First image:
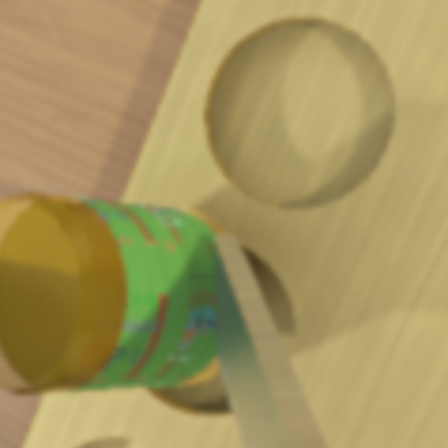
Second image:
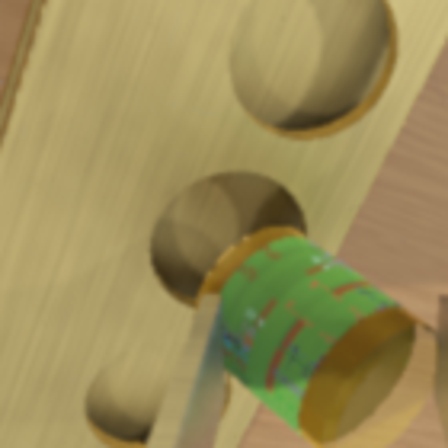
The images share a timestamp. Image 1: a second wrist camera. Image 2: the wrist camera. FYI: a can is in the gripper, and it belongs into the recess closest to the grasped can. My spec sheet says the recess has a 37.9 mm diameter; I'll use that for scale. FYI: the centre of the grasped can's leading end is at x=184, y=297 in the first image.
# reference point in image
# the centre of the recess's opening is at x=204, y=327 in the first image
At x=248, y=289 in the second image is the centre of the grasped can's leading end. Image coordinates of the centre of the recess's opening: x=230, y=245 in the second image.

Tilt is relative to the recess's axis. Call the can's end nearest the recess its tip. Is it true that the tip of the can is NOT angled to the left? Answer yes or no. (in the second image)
no
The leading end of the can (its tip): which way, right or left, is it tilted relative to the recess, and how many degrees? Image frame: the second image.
Left, 21°
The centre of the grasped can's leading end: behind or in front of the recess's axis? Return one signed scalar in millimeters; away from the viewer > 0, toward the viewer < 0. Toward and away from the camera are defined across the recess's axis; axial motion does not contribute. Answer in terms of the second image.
7
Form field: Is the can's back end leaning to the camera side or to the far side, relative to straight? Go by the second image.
The back end leans 15° to the far side.
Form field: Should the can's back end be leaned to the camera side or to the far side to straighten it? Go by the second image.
The back end should be leaned 15° to the camera side.
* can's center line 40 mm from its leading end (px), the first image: x=40, y=294
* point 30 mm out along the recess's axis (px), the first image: x=167, y=348
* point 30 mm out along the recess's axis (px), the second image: x=265, y=316
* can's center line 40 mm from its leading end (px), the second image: x=370, y=385
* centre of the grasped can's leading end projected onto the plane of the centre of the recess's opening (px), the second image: x=239, y=270
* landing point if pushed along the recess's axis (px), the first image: x=194, y=293
